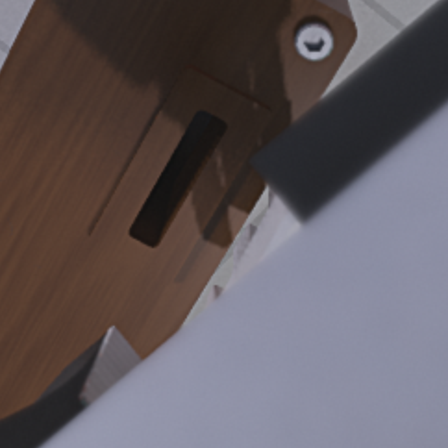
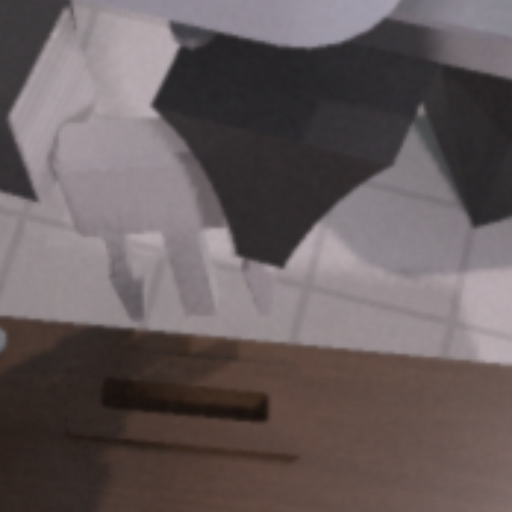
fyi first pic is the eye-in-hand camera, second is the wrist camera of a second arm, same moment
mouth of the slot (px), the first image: [176, 180]
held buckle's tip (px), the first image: [253, 242]
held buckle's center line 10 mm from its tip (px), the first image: [254, 260]
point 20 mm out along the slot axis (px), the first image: [159, 248]
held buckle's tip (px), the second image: [202, 304]
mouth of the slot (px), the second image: [185, 400]
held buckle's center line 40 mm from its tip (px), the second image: [158, 139]
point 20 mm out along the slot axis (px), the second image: [203, 318]
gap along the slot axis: 4 mm
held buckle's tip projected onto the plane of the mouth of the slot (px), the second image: [199, 320]
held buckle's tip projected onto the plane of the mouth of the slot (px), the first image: [254, 229]

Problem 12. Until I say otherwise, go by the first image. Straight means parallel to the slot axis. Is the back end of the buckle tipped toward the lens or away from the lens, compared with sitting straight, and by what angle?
Toward the lens, 16°

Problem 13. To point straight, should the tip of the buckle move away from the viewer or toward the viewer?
toward

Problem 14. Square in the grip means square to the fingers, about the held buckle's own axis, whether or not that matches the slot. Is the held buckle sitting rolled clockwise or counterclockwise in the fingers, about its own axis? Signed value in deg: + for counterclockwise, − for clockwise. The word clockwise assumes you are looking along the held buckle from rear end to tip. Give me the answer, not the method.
21

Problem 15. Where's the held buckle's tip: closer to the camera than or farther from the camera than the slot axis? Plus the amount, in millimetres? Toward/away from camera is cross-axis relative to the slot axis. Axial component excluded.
farther, 6 mm

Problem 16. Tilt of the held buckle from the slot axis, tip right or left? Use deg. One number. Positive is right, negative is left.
0

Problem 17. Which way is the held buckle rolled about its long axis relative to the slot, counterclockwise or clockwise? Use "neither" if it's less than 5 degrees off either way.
neither

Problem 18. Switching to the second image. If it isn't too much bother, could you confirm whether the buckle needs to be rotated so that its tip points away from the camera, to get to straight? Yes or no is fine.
No
